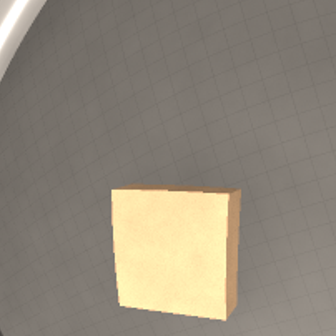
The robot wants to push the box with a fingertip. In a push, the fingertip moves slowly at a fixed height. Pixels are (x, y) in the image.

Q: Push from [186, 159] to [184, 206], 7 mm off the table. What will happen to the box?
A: It slides along with almost no turn.
